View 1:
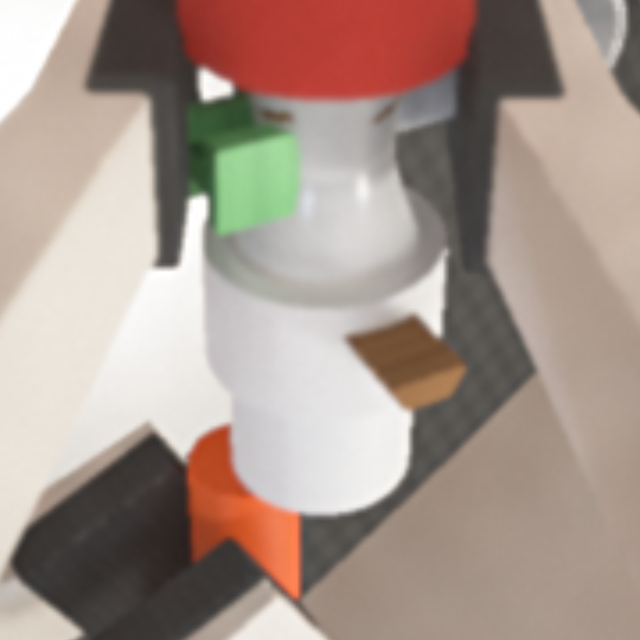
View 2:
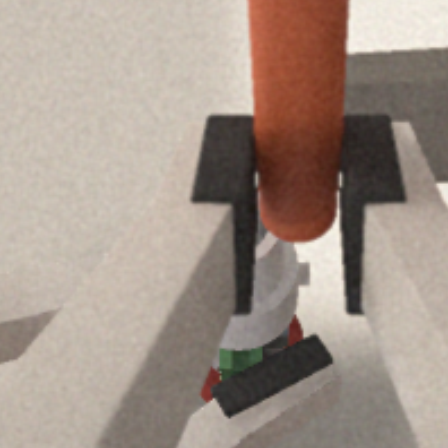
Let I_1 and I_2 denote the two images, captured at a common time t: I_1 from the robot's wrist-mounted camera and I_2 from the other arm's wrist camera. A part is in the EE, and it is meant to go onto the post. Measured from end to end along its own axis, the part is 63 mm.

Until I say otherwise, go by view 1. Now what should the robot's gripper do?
Shift the part 8 mm left and 9 mm away from the camera. Then slide it straight on.
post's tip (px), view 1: [243, 458]
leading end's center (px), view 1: [320, 454]
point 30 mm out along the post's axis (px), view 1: [238, 239]
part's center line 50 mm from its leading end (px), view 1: [326, 22]
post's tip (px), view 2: [298, 209]
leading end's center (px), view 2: [230, 221]
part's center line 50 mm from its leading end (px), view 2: [244, 342]
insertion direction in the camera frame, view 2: [0.00, -0.67, -0.74]
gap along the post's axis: 9 mm
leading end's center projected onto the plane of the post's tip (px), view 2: [226, 193]
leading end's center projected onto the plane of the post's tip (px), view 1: [319, 513]
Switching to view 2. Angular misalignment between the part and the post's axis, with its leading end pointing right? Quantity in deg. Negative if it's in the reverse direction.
0
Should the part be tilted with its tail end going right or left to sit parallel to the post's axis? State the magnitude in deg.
0°
